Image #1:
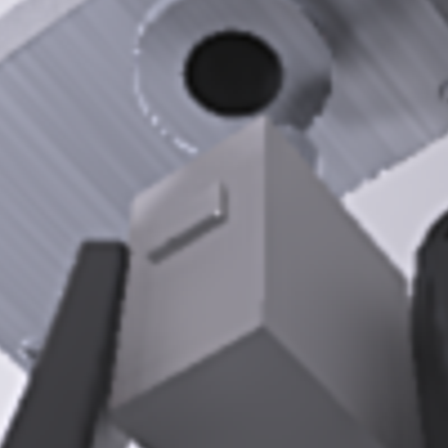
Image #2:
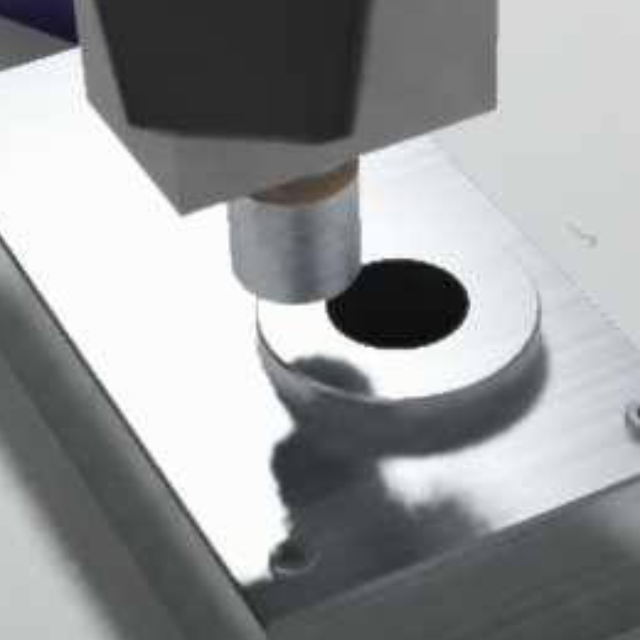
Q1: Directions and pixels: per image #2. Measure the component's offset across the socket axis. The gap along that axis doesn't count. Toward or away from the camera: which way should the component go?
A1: Away from the camera
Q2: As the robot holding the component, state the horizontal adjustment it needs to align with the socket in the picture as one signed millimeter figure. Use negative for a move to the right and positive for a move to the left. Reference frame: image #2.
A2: -9 mm
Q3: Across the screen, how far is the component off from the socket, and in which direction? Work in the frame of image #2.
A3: 9 mm to the left
